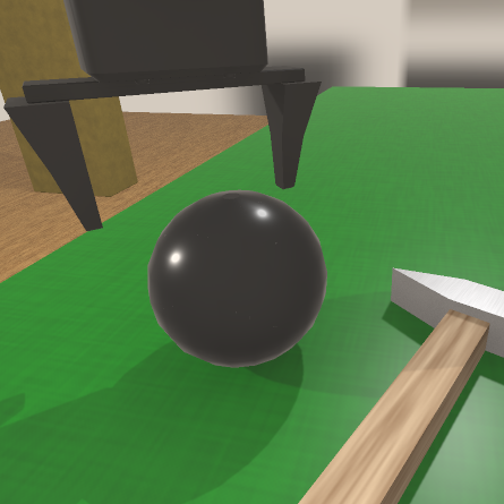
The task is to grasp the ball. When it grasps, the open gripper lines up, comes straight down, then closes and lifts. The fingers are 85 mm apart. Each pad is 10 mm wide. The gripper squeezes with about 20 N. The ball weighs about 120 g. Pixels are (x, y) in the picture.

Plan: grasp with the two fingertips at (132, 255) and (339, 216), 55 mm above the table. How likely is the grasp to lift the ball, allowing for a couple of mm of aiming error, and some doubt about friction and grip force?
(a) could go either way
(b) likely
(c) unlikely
a
